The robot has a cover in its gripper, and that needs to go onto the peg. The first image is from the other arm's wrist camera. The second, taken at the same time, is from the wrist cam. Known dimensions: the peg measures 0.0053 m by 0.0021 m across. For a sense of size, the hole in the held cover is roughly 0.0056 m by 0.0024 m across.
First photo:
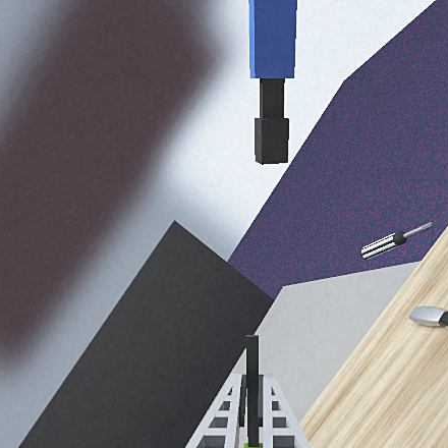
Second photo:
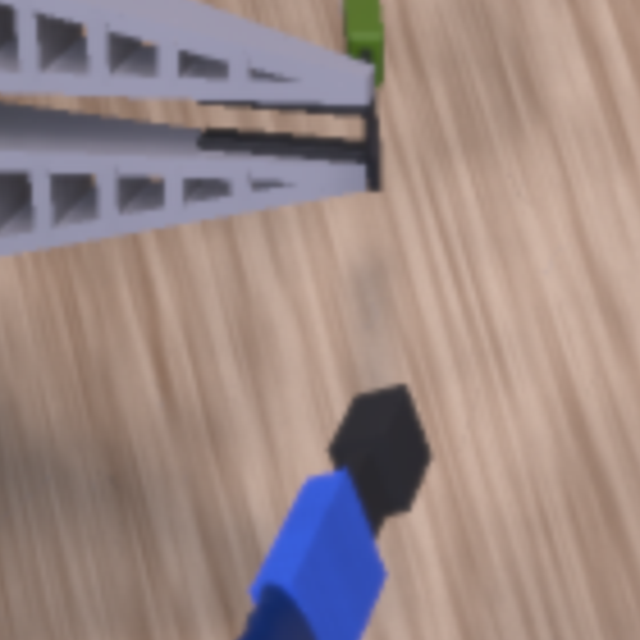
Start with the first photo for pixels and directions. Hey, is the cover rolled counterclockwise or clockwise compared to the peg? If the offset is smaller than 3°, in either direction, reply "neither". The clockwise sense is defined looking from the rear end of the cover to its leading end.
Counterclockwise
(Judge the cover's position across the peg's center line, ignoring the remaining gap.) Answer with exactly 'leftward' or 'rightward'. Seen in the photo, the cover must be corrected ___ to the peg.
leftward
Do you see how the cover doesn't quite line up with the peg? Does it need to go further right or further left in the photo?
It needs to go further left.
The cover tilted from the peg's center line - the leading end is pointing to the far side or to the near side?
Far side
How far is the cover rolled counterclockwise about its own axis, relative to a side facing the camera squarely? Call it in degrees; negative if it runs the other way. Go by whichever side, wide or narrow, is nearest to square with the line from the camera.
21.8
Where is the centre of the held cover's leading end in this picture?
(271, 162)
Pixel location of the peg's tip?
(252, 335)
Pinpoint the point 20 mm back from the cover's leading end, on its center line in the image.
(272, 97)
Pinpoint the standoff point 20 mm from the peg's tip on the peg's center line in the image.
(251, 288)
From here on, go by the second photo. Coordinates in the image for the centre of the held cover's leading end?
(393, 426)
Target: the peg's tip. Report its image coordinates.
(375, 174)
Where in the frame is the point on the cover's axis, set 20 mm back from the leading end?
(357, 504)
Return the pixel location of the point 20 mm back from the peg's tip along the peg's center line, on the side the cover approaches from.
(379, 225)
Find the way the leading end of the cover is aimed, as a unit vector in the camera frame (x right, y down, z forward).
[0.24, -0.58, 0.78]
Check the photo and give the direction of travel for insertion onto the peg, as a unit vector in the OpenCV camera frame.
[-0.01, -0.60, 0.80]
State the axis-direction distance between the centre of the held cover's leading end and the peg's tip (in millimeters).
65.8
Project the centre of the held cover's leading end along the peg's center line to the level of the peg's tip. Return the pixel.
(376, 224)
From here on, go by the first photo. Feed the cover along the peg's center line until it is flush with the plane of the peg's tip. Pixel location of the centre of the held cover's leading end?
(270, 335)
